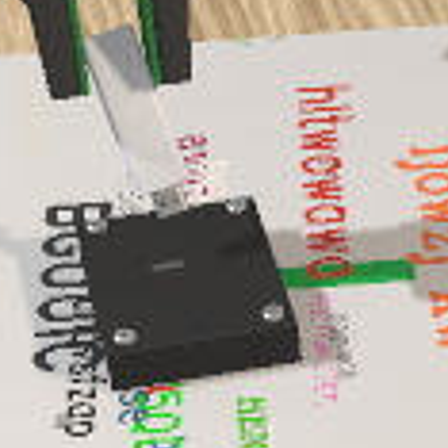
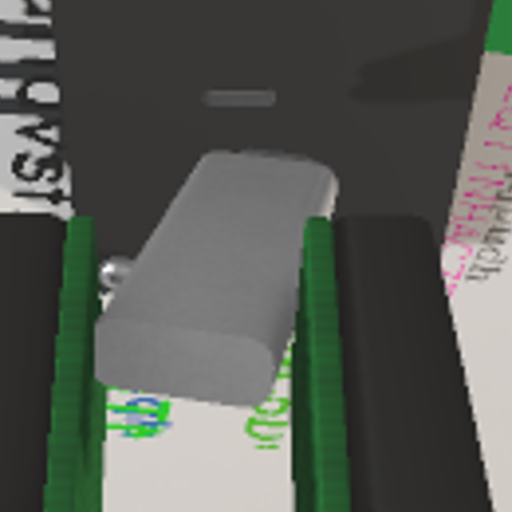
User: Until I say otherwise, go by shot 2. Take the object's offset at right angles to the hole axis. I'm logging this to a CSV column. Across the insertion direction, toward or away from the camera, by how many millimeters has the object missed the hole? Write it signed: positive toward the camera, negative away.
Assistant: 2.8
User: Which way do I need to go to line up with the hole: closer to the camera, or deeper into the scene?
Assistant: Deeper into the scene.
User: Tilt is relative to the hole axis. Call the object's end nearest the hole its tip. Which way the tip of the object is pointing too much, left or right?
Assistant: It points too much to the right.
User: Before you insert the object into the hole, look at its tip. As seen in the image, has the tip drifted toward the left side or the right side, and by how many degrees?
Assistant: The right side, 10 degrees
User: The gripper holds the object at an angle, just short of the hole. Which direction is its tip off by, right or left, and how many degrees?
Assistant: Right, 10 degrees
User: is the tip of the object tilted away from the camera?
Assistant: yes
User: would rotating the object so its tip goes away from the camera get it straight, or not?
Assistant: no
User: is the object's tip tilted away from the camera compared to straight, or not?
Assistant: yes
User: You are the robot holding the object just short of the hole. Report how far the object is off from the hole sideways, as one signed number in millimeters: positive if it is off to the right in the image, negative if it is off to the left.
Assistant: +4.0 mm
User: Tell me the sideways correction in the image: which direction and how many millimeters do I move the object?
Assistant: Left, 4.0 mm
